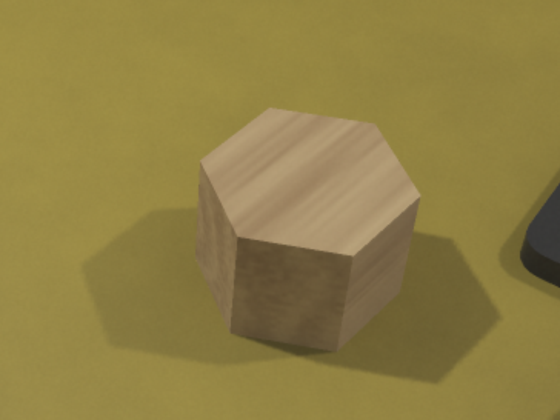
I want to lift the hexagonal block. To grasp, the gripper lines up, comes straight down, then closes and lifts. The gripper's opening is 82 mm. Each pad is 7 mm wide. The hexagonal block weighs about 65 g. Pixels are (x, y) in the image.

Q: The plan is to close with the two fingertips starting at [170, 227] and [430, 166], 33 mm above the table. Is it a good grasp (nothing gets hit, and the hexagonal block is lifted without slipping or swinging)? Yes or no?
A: Yes
